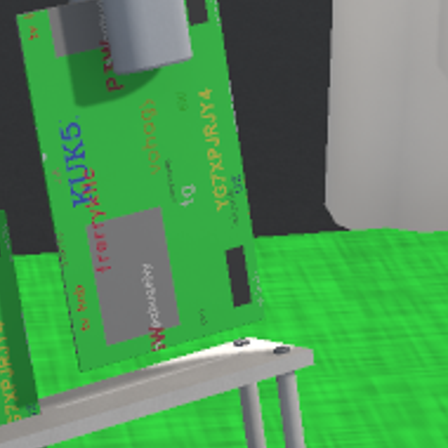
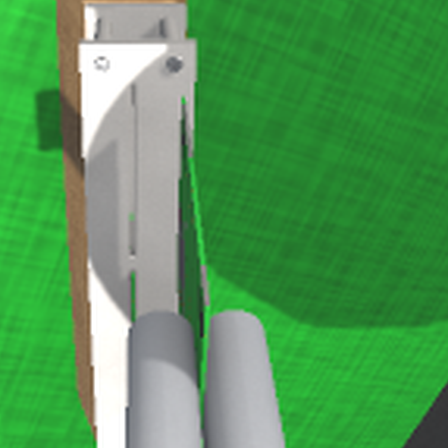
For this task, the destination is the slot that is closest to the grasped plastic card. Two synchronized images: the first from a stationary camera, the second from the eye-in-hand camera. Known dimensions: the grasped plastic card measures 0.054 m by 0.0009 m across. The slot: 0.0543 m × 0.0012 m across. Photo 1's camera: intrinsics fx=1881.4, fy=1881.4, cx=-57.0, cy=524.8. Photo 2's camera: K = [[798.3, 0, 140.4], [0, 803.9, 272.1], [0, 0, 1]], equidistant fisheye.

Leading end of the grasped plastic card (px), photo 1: (174, 345)
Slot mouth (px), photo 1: (150, 379)
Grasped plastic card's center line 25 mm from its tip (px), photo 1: (158, 246)
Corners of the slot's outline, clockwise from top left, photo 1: (60, 405), (234, 353), (236, 354), (63, 406)
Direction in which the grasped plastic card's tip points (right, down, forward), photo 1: [0.19, 0.94, 0.27]
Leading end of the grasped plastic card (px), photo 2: (180, 189)
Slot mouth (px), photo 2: (132, 176)
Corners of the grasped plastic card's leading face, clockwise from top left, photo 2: (181, 101), (184, 101), (179, 268), (176, 268)
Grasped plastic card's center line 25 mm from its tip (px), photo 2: (185, 240)
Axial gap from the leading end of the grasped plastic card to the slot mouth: 10.2 mm
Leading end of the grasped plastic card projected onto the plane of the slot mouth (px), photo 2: (178, 171)
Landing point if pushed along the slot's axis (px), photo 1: (180, 384)

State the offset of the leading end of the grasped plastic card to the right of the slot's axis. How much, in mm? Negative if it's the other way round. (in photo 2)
+12.9

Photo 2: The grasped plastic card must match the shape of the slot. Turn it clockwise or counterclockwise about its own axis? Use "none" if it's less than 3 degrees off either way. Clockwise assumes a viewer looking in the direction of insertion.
none
